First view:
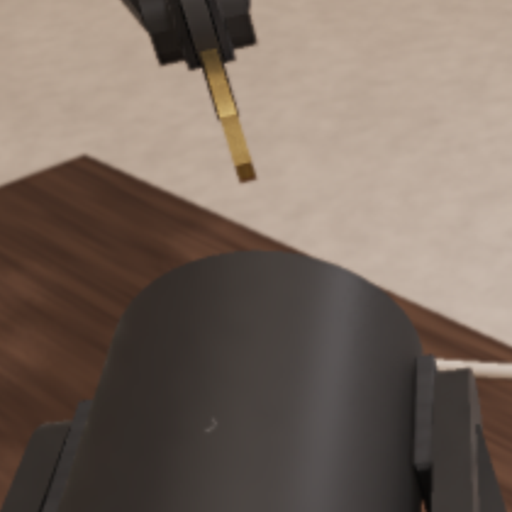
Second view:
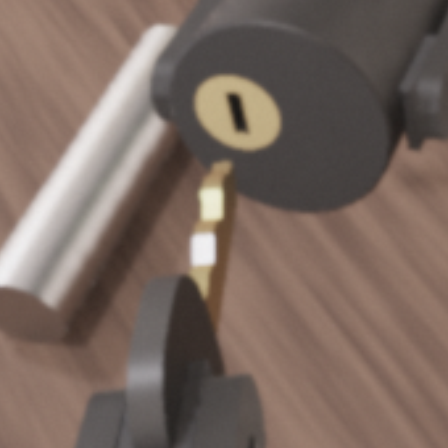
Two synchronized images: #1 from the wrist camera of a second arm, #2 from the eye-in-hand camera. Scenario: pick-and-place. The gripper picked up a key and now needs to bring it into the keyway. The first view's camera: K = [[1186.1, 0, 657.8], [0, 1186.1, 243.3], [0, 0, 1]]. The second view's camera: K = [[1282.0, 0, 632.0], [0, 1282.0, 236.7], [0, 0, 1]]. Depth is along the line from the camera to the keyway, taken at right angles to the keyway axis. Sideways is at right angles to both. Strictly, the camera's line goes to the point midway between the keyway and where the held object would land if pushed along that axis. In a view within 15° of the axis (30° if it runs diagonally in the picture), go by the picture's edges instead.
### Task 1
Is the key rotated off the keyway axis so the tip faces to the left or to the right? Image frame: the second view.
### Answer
left
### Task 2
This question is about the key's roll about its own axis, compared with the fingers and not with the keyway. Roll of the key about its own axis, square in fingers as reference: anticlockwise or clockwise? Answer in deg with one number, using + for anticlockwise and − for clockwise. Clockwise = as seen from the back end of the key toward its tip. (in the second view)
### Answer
0
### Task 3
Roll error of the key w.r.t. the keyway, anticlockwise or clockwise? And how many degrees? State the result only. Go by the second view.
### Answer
1° anticlockwise
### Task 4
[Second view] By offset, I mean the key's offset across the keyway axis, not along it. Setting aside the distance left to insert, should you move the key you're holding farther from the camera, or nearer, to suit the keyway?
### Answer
Farther
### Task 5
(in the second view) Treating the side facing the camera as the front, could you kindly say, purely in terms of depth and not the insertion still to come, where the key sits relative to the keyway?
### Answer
In front of it
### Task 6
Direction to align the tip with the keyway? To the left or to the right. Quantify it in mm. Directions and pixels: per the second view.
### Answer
3 mm left
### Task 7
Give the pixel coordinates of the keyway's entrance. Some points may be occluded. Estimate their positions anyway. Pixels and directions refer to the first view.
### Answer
[325, 348]
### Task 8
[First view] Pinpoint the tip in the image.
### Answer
[245, 170]
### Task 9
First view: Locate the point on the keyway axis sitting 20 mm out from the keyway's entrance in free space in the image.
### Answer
[336, 245]
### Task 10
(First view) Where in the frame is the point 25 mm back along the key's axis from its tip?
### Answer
[219, 85]
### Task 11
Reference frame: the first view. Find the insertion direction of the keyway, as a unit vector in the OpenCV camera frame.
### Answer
[0.14, 0.61, -0.78]
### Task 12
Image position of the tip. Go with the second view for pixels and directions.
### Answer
[224, 169]
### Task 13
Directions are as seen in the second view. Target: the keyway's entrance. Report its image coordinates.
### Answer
[237, 113]
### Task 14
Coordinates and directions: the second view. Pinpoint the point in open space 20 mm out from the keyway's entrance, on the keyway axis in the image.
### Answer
[185, 189]
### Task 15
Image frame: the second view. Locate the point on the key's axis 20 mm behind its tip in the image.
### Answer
[208, 265]
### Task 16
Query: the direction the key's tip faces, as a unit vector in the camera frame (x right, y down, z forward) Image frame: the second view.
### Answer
[-0.15, -0.62, 0.77]
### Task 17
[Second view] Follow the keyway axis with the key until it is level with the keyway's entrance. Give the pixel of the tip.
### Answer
[292, 66]
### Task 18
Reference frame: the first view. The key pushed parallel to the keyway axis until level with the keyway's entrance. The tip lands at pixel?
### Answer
[214, 303]
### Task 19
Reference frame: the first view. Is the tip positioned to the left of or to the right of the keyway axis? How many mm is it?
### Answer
13 mm left
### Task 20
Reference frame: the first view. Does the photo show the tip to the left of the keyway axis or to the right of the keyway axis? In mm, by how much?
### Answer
13 mm left
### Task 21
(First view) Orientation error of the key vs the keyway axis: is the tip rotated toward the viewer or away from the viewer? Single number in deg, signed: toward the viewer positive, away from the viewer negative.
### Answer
+7
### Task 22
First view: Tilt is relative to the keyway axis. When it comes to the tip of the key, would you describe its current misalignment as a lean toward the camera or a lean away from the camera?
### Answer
Toward
